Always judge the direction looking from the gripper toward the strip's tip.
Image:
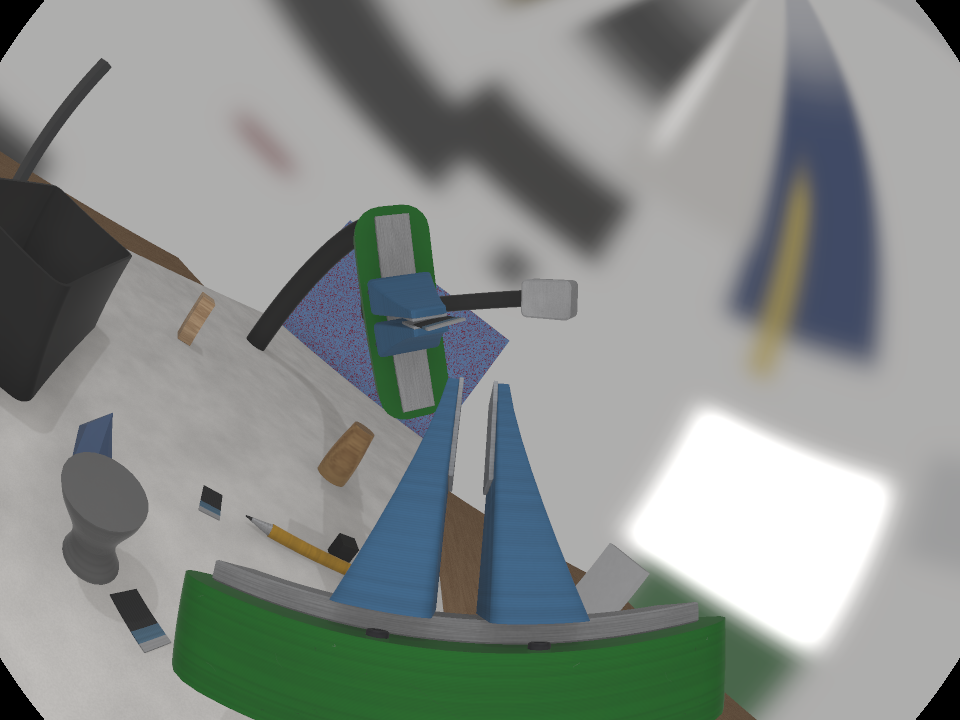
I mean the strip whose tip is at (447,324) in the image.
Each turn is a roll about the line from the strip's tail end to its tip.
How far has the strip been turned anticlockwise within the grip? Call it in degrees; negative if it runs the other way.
-6.2

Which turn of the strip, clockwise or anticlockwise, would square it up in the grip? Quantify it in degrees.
6.2° anticlockwise
